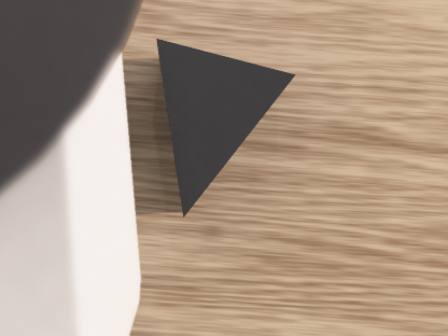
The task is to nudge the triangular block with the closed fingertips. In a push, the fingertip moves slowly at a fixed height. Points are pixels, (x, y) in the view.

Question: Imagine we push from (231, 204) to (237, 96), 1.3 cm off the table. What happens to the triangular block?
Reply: It slides, and turns counterclockwise by about 15° (seen from above).
